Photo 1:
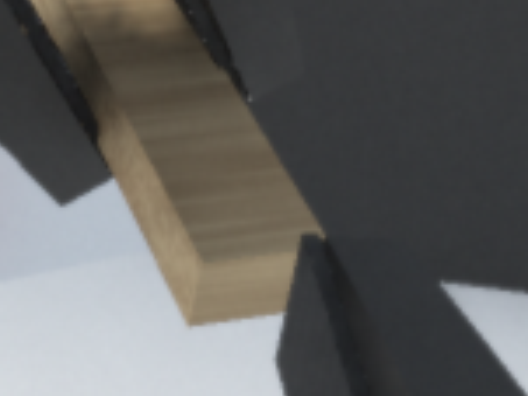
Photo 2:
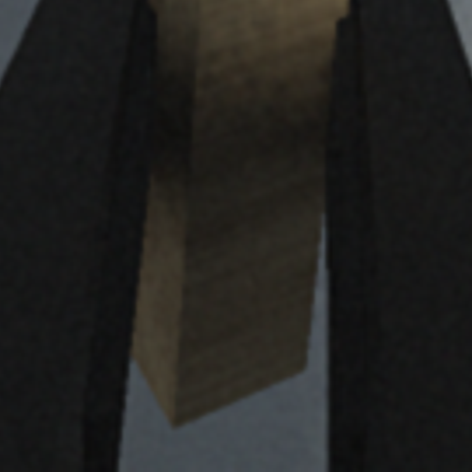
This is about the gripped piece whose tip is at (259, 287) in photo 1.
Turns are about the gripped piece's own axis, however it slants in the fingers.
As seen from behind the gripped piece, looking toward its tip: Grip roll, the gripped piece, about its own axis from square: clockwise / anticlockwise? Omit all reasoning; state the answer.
Anticlockwise

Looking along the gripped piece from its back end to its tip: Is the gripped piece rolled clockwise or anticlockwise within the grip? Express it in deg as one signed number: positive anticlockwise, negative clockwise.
30

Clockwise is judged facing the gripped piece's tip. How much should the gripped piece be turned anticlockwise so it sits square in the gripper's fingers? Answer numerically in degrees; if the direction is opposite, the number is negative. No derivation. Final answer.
30

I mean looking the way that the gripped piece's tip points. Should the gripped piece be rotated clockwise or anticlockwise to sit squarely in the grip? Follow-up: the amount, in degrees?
Clockwise, 30 deg
